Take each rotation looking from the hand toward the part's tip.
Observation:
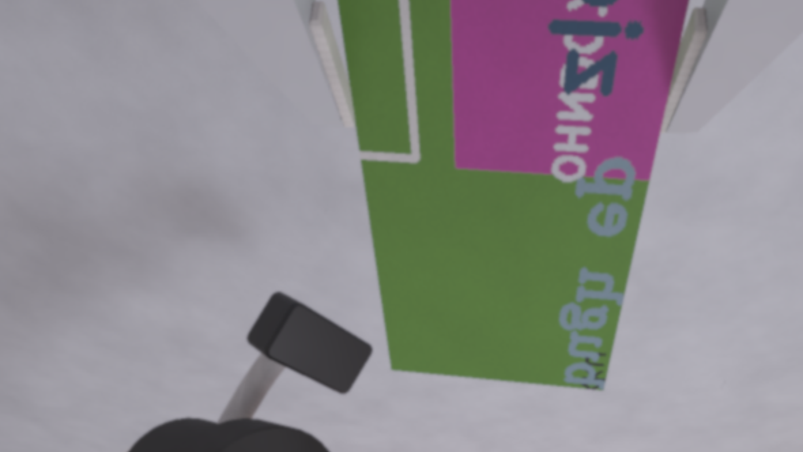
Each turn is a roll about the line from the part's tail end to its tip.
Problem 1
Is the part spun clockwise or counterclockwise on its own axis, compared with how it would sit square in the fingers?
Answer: clockwise
